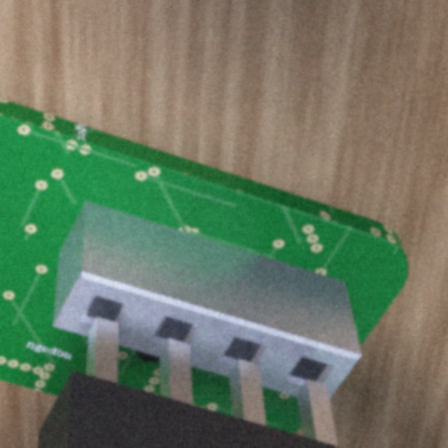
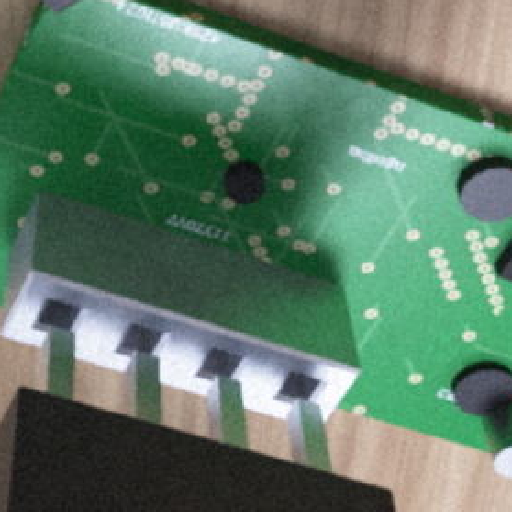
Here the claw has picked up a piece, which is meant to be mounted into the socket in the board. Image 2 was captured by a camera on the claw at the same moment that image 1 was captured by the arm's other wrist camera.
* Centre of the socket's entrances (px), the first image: (209, 343)
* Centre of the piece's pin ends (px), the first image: (209, 359)
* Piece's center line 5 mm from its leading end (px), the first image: (212, 399)
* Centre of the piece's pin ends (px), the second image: (183, 374)
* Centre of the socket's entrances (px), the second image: (182, 355)
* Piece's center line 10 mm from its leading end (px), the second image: (188, 469)
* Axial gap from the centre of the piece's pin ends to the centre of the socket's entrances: 2.1 mm
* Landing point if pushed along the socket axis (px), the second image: (182, 356)
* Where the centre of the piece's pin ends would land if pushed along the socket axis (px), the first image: (208, 343)
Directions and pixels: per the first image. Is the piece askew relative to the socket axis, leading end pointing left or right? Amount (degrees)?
Right, 0.3°
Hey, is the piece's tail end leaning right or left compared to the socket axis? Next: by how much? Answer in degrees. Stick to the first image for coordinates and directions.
Left, 0.3°
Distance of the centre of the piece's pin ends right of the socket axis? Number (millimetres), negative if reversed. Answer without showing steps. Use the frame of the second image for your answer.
+0.1
